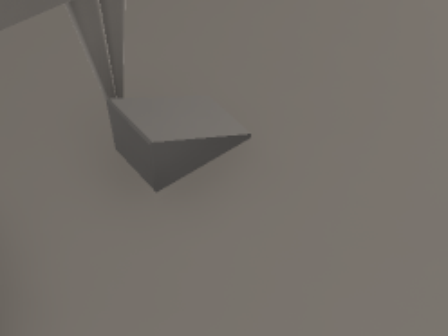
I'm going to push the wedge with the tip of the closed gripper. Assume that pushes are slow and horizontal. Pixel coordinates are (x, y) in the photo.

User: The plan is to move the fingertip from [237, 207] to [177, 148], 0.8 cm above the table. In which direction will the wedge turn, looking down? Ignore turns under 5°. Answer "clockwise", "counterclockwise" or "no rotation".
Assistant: no rotation
